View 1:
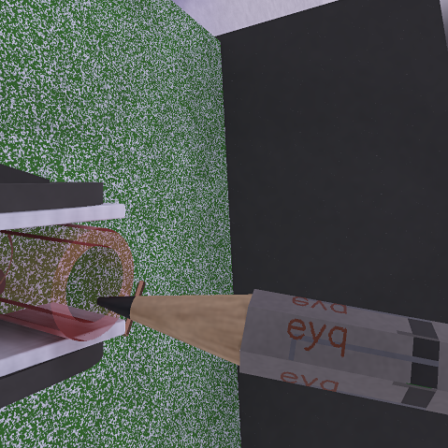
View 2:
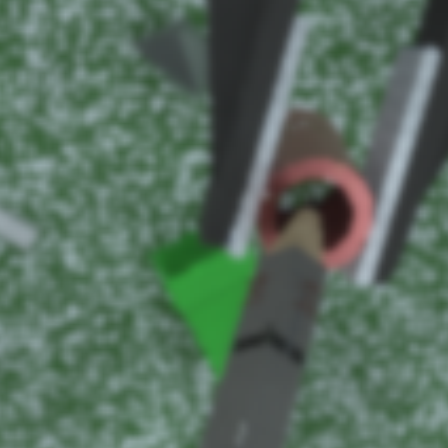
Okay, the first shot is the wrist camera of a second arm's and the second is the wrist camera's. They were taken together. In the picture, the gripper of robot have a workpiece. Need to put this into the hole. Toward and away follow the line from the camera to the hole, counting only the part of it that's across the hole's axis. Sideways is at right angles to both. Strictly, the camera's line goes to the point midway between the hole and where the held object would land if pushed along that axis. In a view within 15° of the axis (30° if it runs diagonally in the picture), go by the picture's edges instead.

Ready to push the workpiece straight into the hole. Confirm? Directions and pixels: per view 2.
No. Swing the workpiece's back end 10° right and 18° up in the image, pivoting on its leading end. Move the workpiece 0.7 mm right and 2.8 mm down in the image. Then slide it straight in.
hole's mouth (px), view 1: (96, 283)
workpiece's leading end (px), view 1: (98, 300)
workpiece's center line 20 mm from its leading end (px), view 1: (249, 330)
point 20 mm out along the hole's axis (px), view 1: (222, 309)
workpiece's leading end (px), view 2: (312, 200)
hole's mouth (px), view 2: (314, 217)
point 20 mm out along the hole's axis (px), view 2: (325, 251)
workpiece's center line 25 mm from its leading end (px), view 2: (283, 302)
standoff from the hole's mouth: 2.9 mm
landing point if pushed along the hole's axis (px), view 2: (310, 196)
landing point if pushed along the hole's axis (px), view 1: (81, 297)
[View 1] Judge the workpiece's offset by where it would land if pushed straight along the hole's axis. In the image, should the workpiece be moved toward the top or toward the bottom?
Top
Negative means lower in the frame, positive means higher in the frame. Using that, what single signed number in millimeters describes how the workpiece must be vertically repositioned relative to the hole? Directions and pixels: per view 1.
+2.1 mm
